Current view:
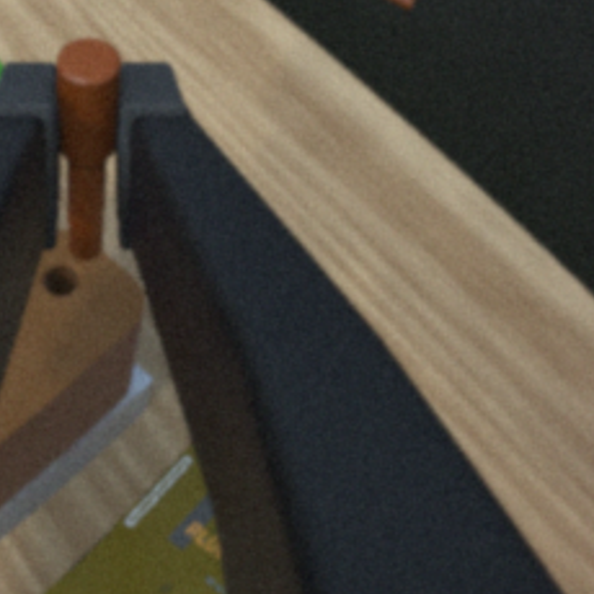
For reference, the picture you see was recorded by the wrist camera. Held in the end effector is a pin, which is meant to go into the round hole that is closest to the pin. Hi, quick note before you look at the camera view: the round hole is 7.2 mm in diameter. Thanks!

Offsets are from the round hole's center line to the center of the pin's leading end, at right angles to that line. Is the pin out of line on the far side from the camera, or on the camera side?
On the far side from the camera, 1 mm.
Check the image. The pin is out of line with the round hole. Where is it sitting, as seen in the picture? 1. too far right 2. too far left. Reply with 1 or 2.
1
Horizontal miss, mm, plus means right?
5 mm
